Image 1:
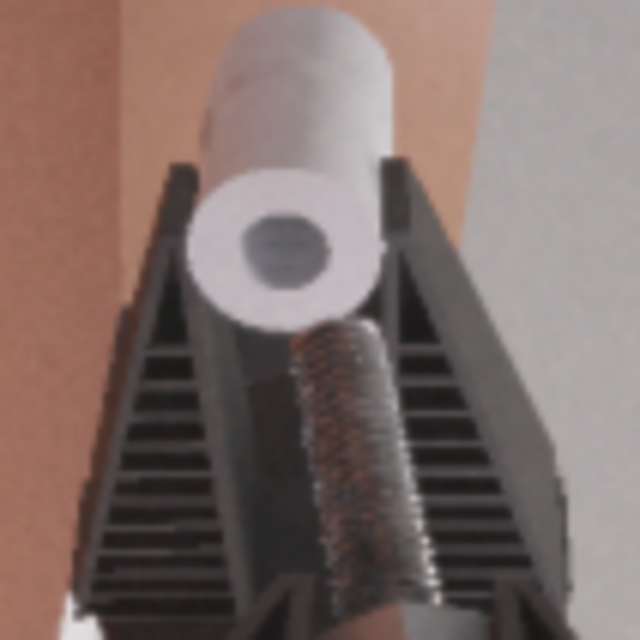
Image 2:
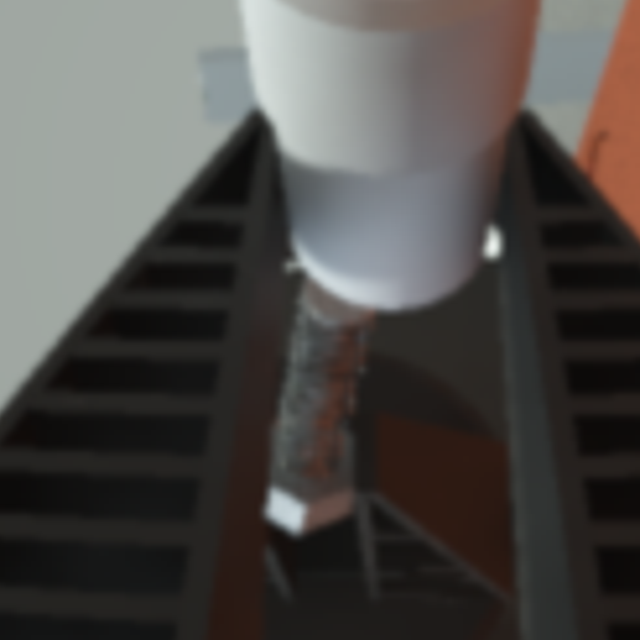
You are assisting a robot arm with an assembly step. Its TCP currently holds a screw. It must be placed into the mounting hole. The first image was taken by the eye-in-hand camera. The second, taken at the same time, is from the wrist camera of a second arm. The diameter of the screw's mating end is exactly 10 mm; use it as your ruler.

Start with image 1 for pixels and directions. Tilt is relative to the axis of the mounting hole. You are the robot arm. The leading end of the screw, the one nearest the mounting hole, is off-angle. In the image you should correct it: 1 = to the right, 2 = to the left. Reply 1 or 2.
1
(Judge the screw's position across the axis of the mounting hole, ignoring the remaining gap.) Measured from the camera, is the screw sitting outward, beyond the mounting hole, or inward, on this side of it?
Inward
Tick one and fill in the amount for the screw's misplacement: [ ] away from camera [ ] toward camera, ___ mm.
Toward camera, 1.4 mm
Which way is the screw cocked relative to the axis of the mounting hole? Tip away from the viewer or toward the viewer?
Toward
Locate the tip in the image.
[335, 344]
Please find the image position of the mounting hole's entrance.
[284, 252]
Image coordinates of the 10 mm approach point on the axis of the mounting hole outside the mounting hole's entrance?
[279, 299]
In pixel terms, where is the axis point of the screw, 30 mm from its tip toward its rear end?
[385, 591]
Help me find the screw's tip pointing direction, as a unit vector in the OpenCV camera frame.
[-0.16, -0.90, 0.41]
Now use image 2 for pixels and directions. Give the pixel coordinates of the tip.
[340, 293]
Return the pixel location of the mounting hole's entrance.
[391, 217]
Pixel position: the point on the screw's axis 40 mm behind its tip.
[302, 471]
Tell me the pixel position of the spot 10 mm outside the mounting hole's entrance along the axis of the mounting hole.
[391, 261]
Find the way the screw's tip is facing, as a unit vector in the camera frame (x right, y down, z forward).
[0.18, -0.74, -0.65]
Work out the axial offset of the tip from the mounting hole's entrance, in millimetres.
19.6 mm
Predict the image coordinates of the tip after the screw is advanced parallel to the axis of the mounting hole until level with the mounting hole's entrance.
[333, 212]
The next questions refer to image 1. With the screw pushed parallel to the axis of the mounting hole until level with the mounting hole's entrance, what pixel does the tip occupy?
[340, 246]
